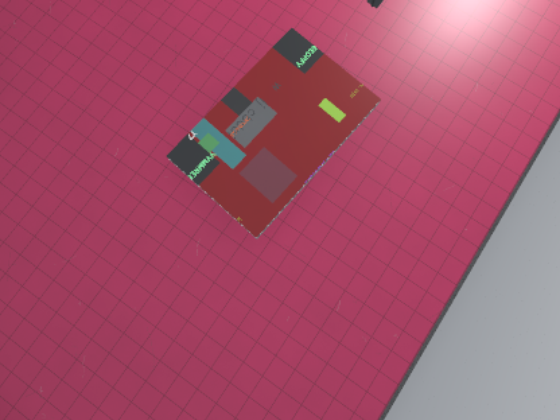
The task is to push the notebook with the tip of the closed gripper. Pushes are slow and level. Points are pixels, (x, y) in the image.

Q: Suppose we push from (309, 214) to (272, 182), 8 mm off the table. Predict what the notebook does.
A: It slides, and turns clockwise by about 10° (seen from above).
